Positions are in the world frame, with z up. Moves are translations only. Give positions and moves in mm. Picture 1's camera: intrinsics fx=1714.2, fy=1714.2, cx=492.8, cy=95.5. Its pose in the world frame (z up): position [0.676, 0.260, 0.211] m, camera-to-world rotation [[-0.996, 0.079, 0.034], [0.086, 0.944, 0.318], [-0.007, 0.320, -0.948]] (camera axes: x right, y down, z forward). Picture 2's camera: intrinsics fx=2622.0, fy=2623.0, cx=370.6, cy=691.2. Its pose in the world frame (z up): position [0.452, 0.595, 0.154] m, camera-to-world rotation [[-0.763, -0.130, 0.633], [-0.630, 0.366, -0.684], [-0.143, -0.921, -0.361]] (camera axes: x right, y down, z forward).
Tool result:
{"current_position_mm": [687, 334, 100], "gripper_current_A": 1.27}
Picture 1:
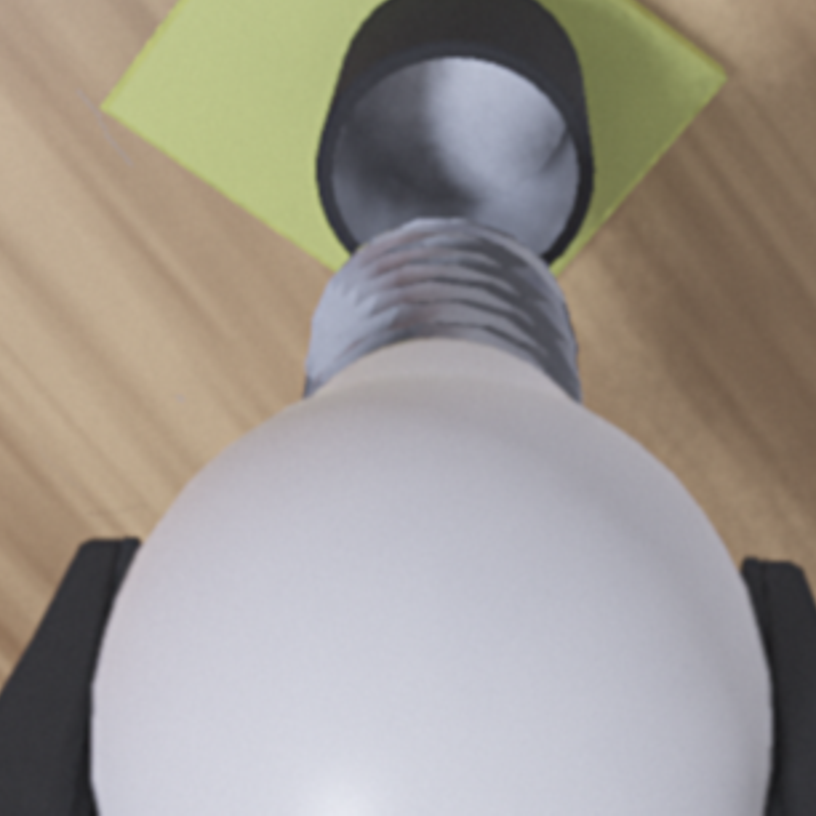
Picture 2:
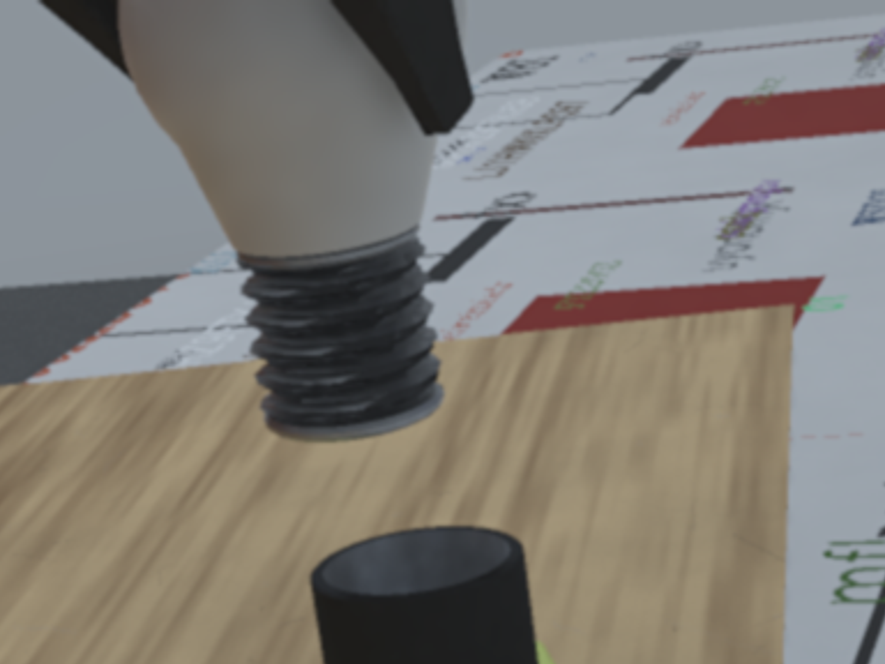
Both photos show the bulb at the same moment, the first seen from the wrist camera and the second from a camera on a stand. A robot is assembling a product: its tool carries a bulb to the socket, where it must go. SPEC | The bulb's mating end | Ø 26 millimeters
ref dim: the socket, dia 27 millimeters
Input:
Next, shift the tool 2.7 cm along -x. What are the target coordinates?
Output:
[660, 334, 100]
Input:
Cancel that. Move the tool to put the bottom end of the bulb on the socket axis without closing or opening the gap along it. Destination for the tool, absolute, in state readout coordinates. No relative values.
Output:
[686, 327, 100]
